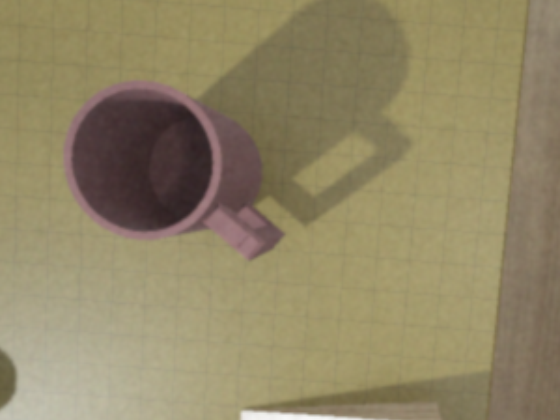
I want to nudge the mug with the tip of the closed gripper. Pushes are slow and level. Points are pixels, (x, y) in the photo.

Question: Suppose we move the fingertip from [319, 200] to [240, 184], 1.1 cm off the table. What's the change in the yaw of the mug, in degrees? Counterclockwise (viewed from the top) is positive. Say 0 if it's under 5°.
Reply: 0
